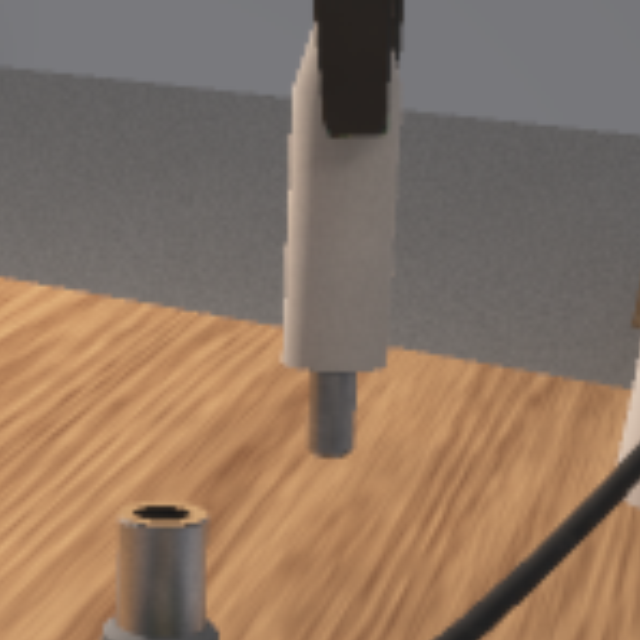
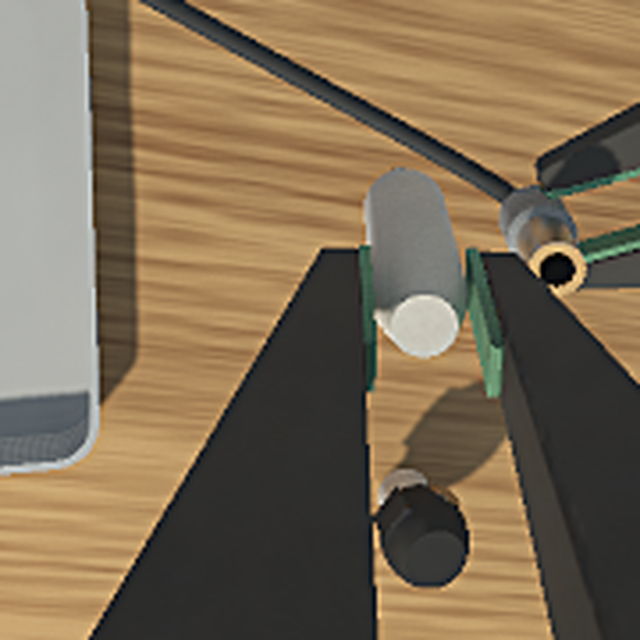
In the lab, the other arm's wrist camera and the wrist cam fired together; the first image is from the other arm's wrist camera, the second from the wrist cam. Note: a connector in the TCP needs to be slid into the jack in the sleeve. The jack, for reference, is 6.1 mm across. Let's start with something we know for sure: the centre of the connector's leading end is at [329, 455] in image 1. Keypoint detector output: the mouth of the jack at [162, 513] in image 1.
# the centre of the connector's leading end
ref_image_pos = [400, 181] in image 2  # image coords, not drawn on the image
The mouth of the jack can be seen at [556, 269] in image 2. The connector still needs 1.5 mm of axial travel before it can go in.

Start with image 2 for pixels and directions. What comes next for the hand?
Move the connector 19.6 mm right and 23.2 mm farther from the camera. Then guide it straight in.
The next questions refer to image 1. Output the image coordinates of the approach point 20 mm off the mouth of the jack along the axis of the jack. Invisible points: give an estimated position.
[166, 323]
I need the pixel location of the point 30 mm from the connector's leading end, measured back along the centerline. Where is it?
[342, 199]
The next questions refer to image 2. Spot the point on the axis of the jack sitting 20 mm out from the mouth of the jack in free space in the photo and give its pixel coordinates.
[583, 327]
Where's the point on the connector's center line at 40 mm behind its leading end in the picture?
[418, 291]
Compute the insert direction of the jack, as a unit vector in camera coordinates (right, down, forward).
[0.01, -0.22, 0.98]
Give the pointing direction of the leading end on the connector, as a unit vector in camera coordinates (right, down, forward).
[0.01, -0.22, 0.98]
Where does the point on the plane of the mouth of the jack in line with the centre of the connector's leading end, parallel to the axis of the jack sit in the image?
[400, 178]
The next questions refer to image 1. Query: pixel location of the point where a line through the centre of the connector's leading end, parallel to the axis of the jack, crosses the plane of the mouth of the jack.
[329, 466]
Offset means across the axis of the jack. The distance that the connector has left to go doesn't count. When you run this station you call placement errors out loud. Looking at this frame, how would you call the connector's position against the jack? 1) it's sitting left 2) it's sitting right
2
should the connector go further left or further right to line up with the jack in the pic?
further left
